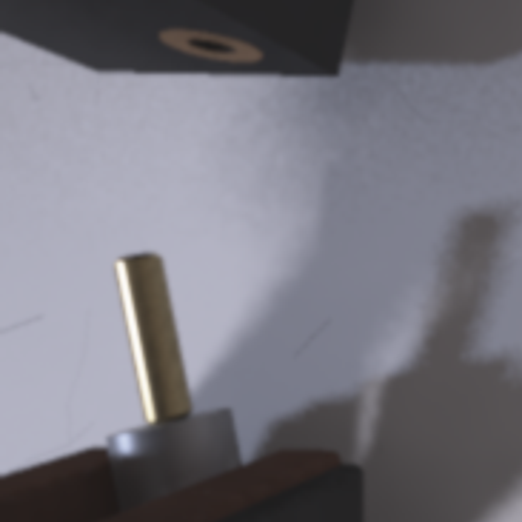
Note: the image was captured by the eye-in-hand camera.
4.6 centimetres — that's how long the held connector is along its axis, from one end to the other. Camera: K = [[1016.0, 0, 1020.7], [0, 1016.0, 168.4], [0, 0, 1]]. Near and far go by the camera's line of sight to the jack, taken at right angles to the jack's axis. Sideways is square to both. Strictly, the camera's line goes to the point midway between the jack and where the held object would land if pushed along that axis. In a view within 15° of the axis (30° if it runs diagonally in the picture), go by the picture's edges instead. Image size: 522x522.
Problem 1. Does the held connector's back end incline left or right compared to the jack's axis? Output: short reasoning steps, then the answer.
Tip at [137, 254]
20 mm back along its center line: [174, 439]
If it were straight, that would be at [89, 450]
The difference has a component of 82.6 px right
At about 12.62 px/mm, that's 82.6 / 12.62 = 6.5 mm
Its back end leans asin(6.5 / 20) = 19° that way, so its tip points left
Final answer: Right
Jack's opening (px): [212, 46]
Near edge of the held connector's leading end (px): [137, 253]
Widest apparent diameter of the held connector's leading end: 35 px
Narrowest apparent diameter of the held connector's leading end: 2 px
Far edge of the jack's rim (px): [210, 51]
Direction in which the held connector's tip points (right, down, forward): [-0.20, -0.98, 0.01]
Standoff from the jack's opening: 23.7 mm
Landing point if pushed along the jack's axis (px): [188, 46]
